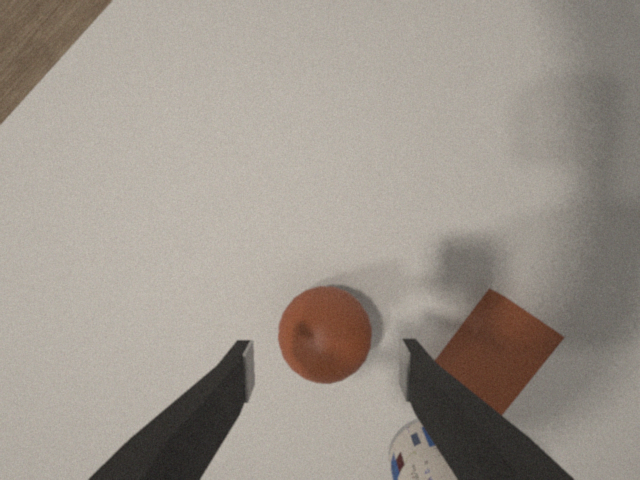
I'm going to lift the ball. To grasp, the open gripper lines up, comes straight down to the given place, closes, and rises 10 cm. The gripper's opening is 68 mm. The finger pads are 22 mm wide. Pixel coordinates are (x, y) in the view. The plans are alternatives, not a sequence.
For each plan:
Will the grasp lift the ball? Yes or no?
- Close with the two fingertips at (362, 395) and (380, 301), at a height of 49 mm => No
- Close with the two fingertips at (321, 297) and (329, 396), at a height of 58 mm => No
